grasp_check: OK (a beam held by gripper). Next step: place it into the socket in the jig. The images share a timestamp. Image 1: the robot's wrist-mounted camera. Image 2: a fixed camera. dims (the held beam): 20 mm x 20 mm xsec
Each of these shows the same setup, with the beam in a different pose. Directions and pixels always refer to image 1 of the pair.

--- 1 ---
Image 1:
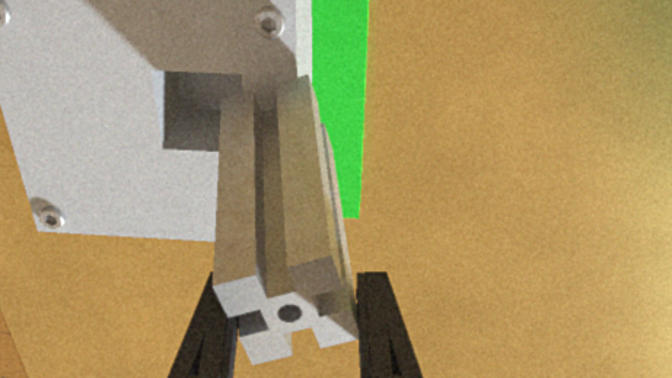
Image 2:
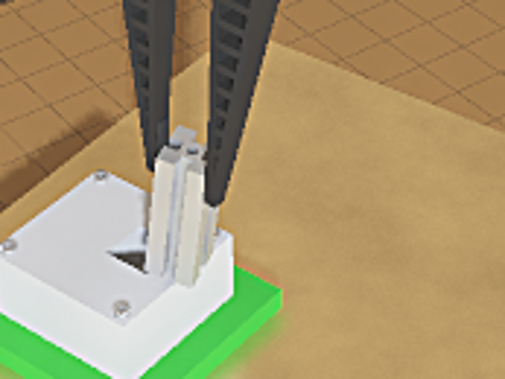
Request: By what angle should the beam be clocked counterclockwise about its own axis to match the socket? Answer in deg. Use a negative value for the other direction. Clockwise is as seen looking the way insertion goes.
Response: -16

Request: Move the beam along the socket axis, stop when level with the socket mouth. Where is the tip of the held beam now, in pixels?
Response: (280, 117)

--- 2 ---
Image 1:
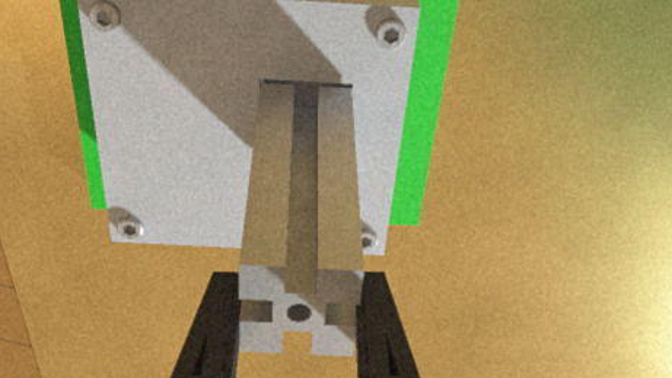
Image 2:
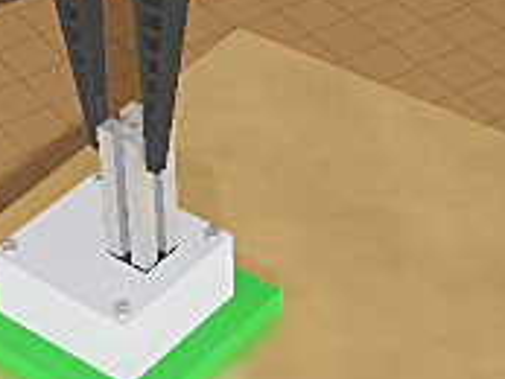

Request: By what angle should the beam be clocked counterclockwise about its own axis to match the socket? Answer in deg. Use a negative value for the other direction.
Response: 0

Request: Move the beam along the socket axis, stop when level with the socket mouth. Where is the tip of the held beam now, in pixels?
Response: (304, 122)

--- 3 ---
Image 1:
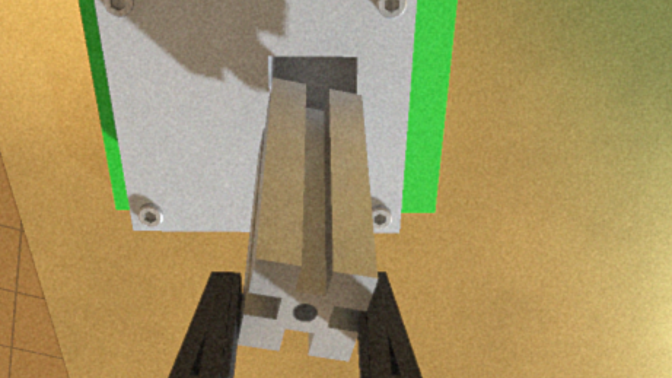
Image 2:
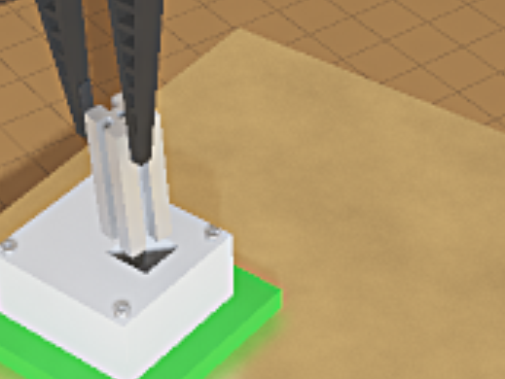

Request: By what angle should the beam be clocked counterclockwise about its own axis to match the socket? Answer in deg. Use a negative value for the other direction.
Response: +12

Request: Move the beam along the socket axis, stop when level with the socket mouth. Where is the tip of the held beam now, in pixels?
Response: (309, 106)
